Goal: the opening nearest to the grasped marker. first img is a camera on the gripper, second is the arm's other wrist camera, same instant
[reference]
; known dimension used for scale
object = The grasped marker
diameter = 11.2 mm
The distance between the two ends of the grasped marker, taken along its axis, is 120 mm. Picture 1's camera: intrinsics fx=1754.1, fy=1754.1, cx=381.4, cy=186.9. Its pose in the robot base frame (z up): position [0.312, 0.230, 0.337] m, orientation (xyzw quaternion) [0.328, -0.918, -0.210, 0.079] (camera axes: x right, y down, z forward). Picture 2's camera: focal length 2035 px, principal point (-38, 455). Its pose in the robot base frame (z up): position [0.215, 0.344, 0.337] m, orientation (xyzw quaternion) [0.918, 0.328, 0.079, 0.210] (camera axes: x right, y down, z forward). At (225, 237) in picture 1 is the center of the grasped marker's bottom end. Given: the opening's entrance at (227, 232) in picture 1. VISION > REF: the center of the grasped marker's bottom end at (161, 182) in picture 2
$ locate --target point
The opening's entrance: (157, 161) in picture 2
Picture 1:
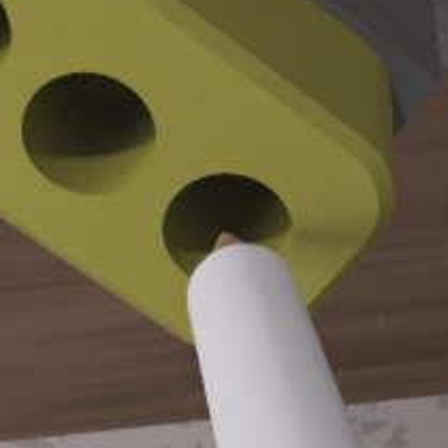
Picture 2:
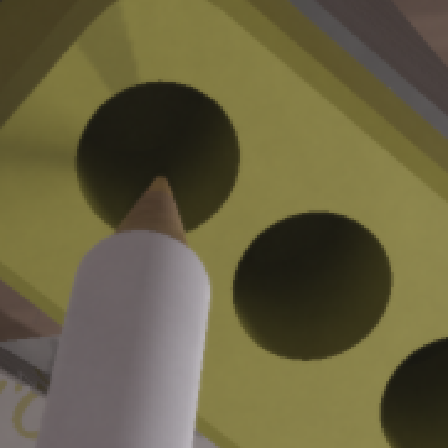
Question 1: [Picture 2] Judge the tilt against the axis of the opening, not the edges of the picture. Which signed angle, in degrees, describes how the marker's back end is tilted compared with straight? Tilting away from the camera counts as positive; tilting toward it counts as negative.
+6°

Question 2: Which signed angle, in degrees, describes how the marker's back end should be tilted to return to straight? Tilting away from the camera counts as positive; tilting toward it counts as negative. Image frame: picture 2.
-6°

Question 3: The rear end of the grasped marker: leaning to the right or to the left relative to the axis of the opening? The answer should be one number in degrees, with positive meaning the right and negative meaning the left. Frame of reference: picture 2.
-12

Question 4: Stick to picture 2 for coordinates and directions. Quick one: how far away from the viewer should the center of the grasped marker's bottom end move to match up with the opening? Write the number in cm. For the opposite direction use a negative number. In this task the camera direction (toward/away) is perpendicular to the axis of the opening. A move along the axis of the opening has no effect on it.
-0.09

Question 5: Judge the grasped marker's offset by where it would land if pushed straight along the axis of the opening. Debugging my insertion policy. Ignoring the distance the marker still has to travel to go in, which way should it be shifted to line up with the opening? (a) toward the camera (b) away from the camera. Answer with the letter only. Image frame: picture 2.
a

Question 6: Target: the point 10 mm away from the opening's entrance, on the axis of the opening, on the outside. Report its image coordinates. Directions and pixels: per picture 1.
(221, 274)

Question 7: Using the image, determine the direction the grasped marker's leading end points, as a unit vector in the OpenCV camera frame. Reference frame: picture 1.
[-0.18, -0.28, 0.94]

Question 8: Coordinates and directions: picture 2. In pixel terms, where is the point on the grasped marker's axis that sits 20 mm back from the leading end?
(141, 294)

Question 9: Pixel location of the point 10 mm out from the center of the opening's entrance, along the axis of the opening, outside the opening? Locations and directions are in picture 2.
(168, 196)

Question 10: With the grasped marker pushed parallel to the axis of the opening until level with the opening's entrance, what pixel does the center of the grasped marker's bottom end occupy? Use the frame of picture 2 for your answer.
(158, 171)

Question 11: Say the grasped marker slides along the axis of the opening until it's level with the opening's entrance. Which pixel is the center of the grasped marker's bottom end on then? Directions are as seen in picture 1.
(227, 224)

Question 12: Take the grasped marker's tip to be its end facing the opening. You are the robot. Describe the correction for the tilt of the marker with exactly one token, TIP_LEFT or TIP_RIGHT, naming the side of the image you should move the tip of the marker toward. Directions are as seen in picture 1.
TIP_RIGHT
